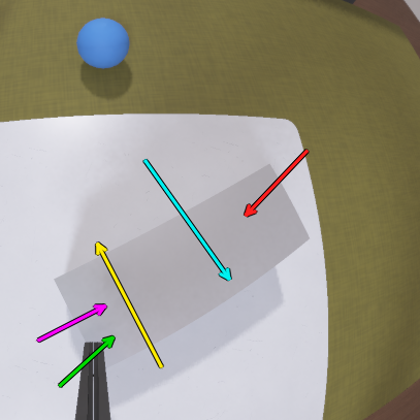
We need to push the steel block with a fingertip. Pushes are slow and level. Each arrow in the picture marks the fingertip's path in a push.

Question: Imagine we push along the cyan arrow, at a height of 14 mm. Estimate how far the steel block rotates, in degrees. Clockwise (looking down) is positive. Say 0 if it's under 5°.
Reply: 40
